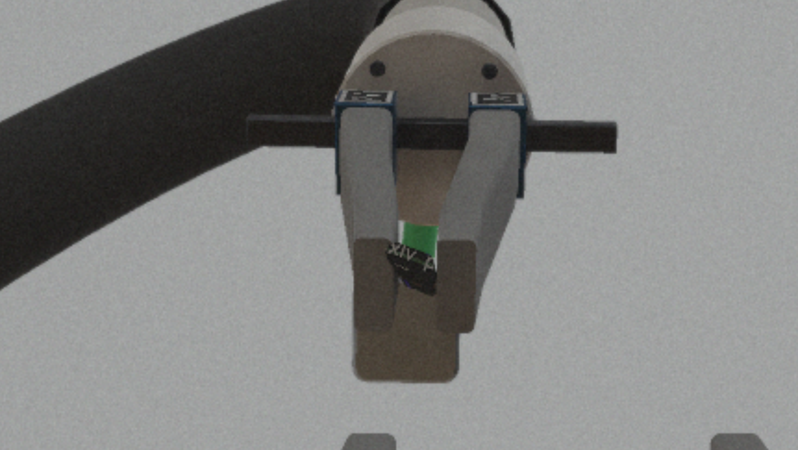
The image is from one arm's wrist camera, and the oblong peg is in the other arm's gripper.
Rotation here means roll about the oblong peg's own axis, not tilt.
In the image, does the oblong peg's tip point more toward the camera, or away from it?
Toward
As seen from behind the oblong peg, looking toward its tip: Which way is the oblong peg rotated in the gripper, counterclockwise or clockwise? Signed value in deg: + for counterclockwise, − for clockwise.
20
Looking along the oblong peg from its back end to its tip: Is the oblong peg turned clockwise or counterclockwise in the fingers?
Counterclockwise
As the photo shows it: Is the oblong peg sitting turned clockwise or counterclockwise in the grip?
Clockwise
